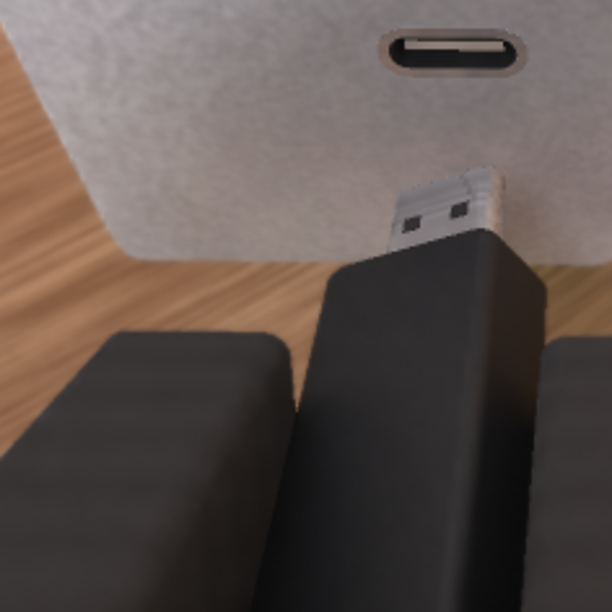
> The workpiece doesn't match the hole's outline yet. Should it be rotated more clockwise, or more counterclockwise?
It should be rotated more clockwise.
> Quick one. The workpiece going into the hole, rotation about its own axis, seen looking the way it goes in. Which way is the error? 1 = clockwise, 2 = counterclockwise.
2
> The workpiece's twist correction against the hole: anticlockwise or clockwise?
The twist correction is clockwise.
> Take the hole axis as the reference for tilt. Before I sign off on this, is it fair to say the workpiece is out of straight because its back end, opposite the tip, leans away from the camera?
Yes
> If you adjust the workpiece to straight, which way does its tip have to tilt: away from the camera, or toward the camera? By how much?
Away from the camera, 5 degrees
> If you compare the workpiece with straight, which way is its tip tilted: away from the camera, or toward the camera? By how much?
Toward the camera, 5 degrees
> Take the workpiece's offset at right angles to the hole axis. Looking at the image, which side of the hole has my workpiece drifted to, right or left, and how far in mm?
Right, 1.4 mm
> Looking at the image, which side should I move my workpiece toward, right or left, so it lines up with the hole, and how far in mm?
Left, 1.4 mm
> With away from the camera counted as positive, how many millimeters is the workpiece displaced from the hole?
8.4 mm
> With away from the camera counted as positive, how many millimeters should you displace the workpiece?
-8.4 mm
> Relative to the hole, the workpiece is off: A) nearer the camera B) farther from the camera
B
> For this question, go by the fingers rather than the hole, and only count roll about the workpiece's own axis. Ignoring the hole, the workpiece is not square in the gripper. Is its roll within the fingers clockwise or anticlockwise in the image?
Anticlockwise
